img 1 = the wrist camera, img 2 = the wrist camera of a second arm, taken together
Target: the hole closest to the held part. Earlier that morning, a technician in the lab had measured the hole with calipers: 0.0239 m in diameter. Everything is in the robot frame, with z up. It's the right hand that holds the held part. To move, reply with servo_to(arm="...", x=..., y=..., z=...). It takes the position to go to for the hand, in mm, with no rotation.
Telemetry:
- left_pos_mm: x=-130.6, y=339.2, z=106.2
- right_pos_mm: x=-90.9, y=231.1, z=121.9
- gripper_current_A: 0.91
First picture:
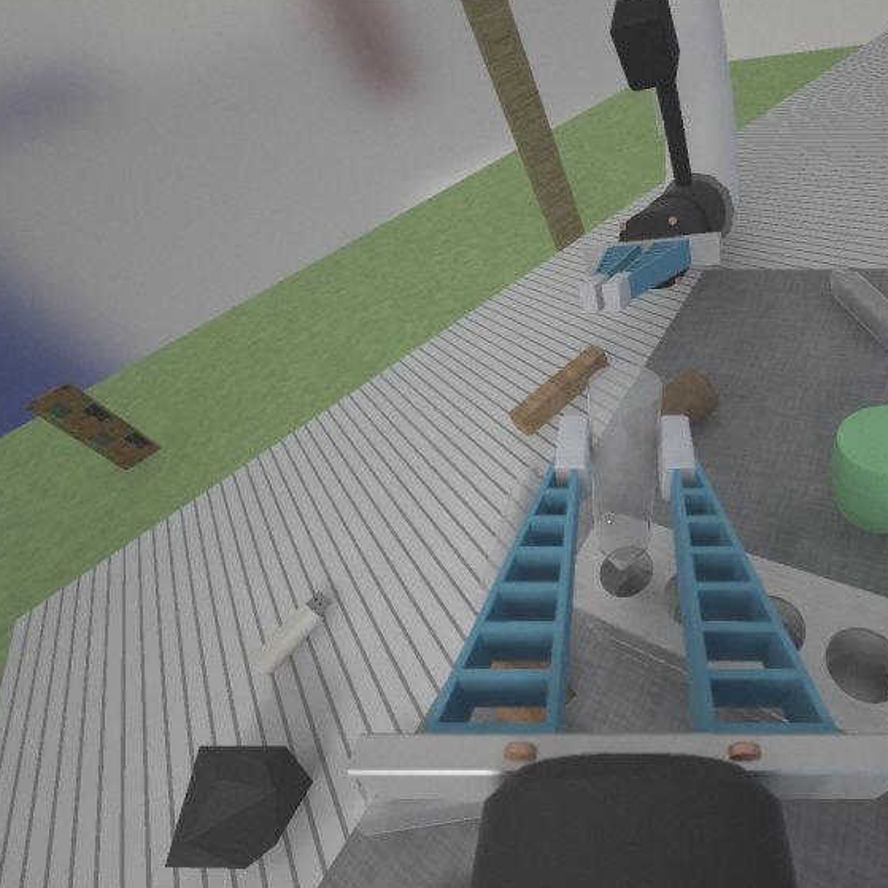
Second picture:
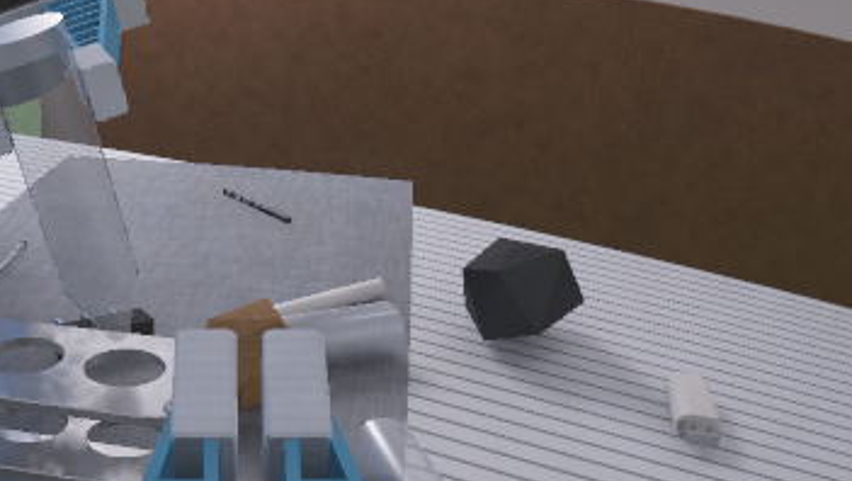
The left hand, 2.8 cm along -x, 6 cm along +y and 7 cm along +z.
servo_to(arm="left", x=-158.6, y=399.2, z=176.2)
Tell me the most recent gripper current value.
0.91 A
